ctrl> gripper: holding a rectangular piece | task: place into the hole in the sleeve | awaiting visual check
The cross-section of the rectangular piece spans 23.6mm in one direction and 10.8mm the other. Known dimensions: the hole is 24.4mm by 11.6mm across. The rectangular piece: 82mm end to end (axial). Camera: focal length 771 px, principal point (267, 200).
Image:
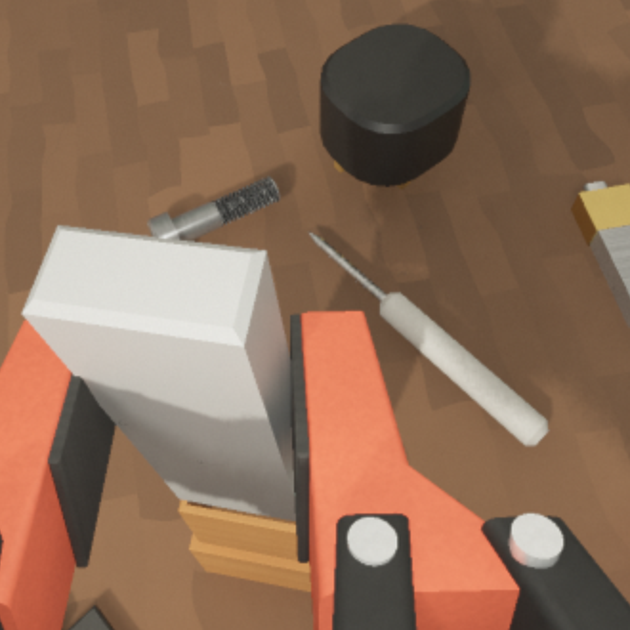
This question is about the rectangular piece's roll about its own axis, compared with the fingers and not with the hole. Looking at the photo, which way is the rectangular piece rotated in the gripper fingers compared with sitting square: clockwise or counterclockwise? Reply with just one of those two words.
clockwise
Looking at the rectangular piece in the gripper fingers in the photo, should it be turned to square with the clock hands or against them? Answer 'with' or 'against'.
against
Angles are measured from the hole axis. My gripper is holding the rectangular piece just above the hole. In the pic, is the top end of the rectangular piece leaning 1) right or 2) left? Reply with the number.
2
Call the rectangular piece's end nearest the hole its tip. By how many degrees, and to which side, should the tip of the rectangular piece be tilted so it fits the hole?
3.3° to the left
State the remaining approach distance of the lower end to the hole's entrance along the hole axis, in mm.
Can't tell exactly when looking along the axis: probably 0 to 18 mm. A look from the side would settle it.
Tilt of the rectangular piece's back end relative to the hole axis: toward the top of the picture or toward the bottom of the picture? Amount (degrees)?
up, 0.6°
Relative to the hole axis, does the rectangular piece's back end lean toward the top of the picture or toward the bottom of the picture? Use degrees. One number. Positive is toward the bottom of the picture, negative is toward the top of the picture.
-0.6
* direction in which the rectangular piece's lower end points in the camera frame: [0.11, 0.56, 0.82]
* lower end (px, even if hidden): (247, 482)
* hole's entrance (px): (251, 485)
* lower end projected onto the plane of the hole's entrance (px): (251, 496)
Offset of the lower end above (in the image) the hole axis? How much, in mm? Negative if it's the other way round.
-2.0
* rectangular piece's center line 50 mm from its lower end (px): (198, 387)
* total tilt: 3.3°
